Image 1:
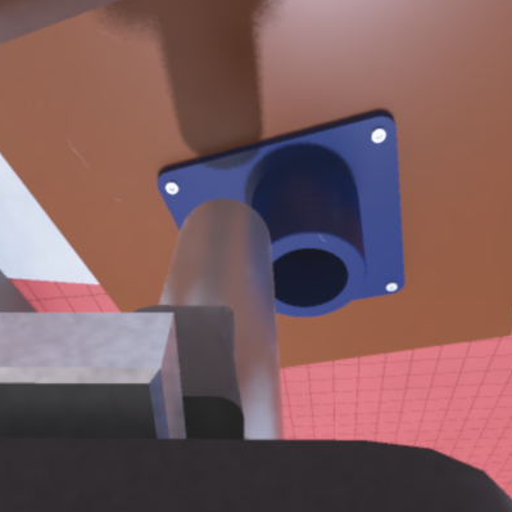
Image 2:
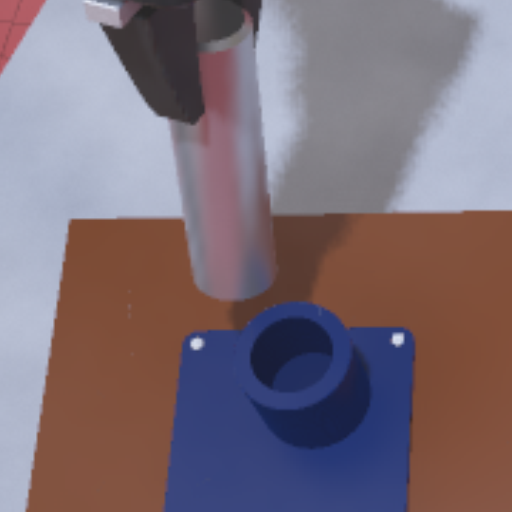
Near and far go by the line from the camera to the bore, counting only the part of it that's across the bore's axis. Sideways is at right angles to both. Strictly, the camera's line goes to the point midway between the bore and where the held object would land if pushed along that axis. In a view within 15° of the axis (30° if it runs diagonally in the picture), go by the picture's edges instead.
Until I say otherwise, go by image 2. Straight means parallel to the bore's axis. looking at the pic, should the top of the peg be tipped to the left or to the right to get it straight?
left
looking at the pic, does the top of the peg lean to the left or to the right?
right
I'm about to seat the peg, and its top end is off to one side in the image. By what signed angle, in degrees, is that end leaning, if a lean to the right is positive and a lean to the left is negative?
16°
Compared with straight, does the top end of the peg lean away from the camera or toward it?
away
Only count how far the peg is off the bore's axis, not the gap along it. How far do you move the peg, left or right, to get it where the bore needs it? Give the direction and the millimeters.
3.3 mm right
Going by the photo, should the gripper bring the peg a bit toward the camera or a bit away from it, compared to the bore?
A bit toward the camera, 32.3 mm.
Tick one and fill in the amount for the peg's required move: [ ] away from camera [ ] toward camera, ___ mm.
Toward camera, 32.3 mm
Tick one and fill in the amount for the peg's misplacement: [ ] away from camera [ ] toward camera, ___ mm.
Away from camera, 32.3 mm
